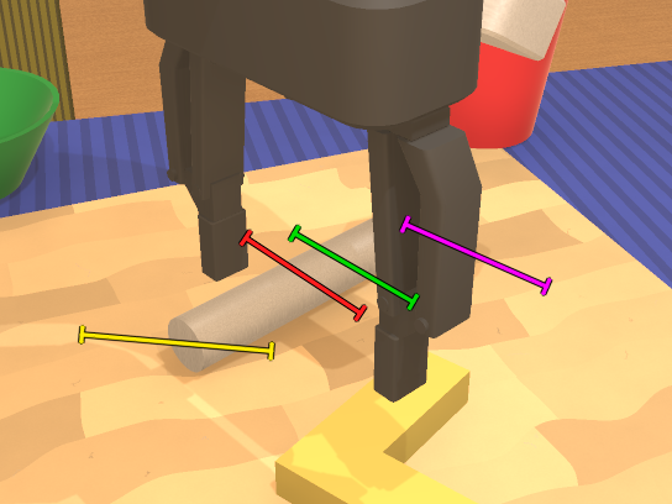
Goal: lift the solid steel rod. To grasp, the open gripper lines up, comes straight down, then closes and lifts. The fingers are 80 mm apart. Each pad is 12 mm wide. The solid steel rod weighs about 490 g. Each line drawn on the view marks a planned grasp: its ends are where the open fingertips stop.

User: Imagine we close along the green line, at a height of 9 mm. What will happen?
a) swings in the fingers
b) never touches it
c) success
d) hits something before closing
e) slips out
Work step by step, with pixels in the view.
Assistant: Open fingertips: [294, 233] and [413, 301]
Way in: clear.
The fingers overlap it by 16 mm from their tips.
Width at the pads: 24 mm
Once gripped, the pads press on it head-on.
Weight: about 490 g
Center of mass: [305, 281], 27 mm horizontally from the middle of where it's gripped
The pads can hold that.
Answer: c
